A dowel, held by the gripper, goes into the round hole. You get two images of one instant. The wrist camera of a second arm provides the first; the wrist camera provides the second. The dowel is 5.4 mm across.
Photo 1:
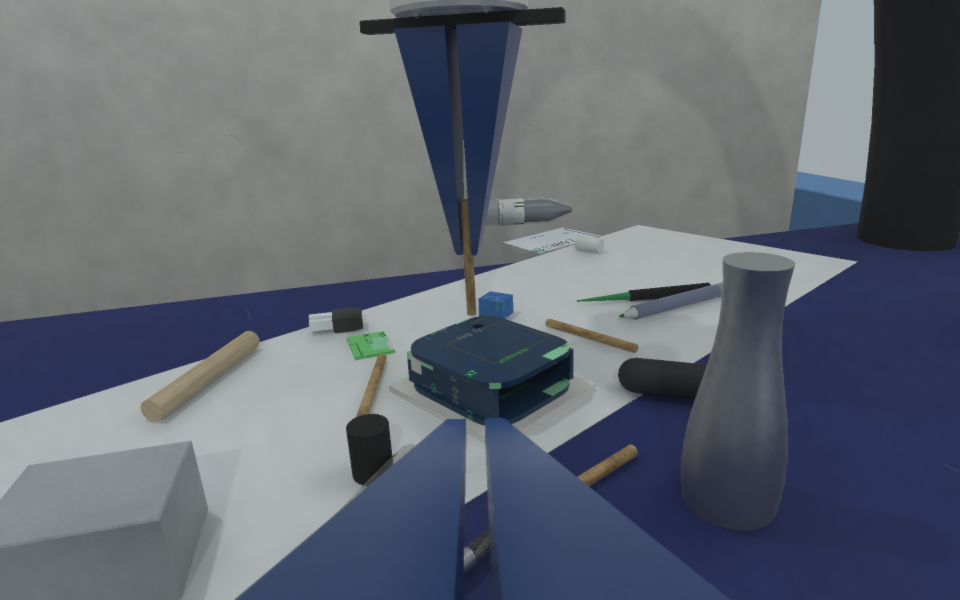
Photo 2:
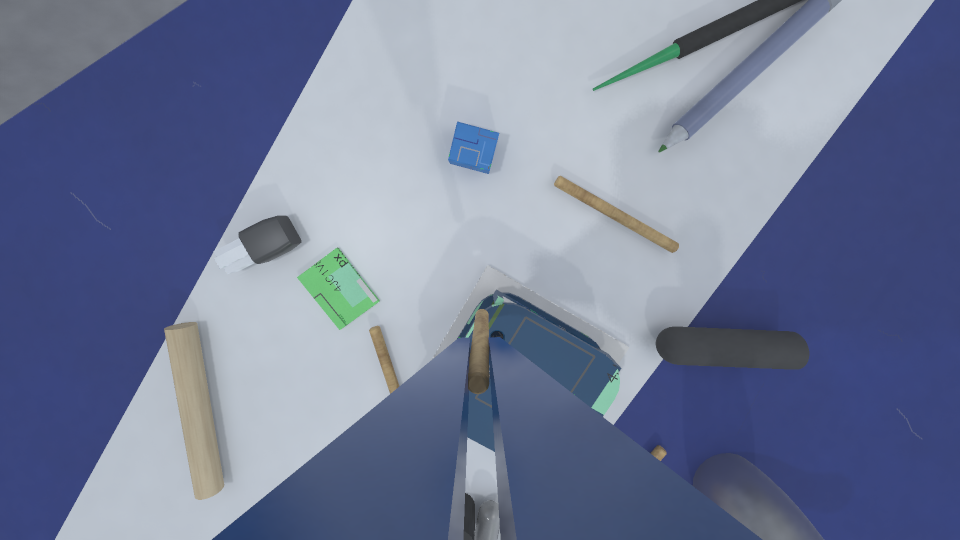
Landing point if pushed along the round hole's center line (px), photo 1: [472, 317]
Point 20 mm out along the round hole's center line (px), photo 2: [499, 356]
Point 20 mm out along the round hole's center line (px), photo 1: [476, 291]
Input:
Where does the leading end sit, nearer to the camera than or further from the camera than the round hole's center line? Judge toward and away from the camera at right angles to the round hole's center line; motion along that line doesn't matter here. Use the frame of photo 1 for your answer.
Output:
Further
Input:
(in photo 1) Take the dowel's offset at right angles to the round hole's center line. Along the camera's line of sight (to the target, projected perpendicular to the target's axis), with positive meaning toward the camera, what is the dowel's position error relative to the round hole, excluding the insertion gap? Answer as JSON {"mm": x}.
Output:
{"mm": -11.8}
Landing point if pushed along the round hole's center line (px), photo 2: [482, 313]
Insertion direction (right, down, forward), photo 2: [-0.01, -0.14, 0.99]
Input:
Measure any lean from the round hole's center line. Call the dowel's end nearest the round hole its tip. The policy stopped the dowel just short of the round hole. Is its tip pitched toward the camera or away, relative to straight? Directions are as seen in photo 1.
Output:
Its tip is pitched toward the camera.
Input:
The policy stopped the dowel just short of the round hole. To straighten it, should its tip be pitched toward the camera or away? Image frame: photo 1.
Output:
Its tip should be pitched away from the camera.
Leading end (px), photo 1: [471, 314]
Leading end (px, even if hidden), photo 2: [482, 315]
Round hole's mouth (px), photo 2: [497, 337]
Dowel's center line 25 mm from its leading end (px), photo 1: [469, 271]
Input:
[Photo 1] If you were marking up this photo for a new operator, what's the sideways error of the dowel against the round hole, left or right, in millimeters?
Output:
Left, 3.0 mm
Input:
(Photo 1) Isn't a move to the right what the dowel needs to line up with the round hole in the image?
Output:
Yes
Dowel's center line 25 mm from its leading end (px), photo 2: [480, 333]
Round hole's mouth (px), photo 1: [477, 325]
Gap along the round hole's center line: 2.0 mm
